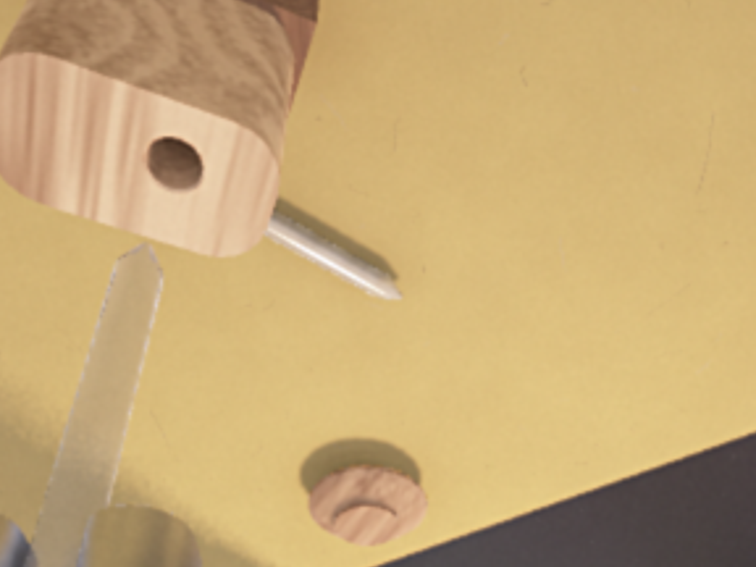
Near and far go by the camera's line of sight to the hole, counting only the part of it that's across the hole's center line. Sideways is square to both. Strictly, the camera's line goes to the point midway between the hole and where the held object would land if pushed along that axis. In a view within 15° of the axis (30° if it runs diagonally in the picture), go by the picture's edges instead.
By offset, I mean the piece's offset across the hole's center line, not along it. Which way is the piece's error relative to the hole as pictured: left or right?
Left

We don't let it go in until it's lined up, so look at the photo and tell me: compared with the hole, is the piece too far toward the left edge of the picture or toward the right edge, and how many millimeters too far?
Toward the left edge, 1 mm

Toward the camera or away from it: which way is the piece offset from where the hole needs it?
Toward
